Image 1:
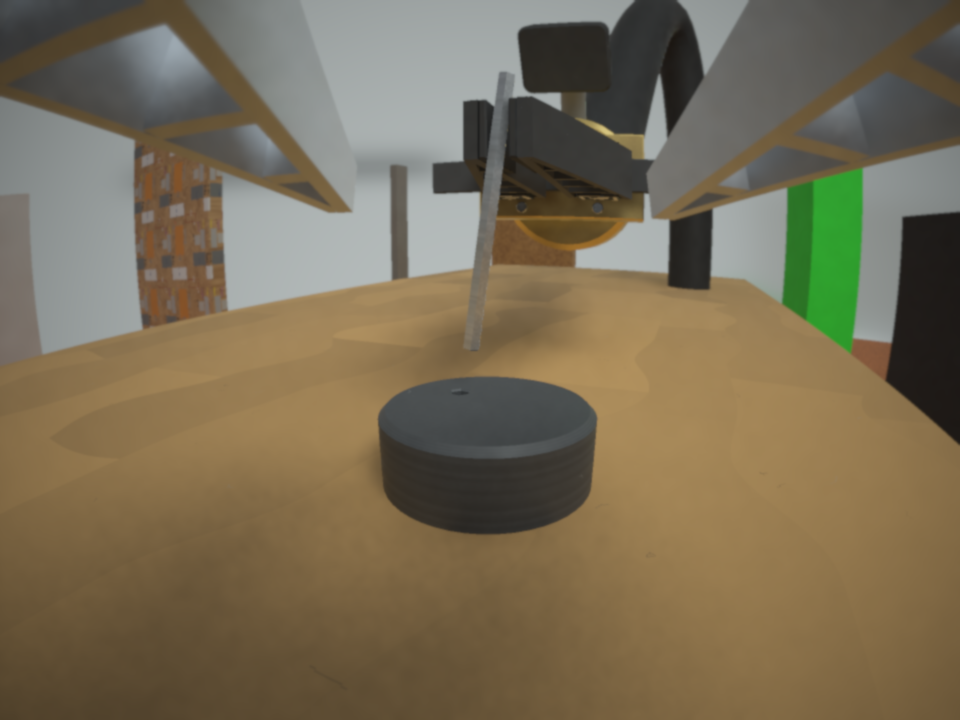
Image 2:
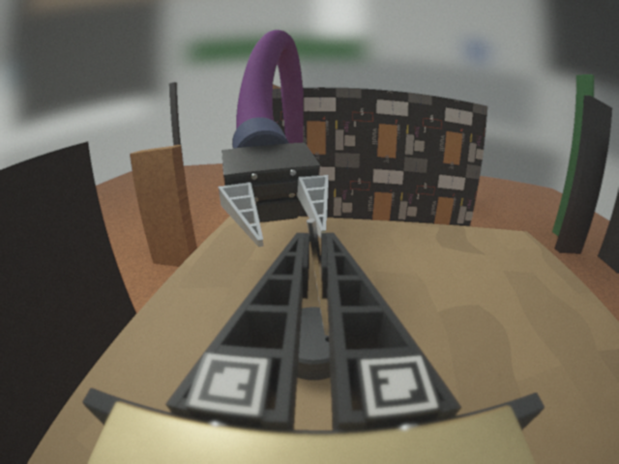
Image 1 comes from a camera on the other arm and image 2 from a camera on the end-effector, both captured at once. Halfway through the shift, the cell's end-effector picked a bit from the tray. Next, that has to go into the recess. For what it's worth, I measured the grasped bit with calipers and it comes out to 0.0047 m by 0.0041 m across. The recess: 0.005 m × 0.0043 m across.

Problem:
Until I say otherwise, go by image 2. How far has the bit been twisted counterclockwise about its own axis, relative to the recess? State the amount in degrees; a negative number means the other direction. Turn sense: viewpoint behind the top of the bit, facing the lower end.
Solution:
-1
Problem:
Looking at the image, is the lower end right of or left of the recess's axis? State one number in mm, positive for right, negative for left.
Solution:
-1
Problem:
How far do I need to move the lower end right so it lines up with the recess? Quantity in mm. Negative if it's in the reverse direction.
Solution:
1
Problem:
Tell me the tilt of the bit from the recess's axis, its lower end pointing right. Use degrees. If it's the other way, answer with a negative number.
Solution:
8
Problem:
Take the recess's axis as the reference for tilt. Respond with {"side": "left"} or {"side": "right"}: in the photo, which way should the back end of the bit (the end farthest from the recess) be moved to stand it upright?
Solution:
{"side": "right"}
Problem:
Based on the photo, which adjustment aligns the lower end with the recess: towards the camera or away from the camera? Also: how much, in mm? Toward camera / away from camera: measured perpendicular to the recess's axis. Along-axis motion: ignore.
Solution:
Away, 5 mm
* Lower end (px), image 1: [471, 348]
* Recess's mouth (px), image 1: [459, 391]
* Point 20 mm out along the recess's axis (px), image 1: [459, 317]
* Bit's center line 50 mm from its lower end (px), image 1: [495, 160]
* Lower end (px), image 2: [327, 333]
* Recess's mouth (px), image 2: [329, 339]
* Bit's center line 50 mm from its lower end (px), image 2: [317, 263]
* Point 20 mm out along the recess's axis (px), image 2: [330, 316]
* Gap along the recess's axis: 11 mm
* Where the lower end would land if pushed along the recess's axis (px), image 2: [326, 344]
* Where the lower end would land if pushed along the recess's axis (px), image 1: [471, 387]
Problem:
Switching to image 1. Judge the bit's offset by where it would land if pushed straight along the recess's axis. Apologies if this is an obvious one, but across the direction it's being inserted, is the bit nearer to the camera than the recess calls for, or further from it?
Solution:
further
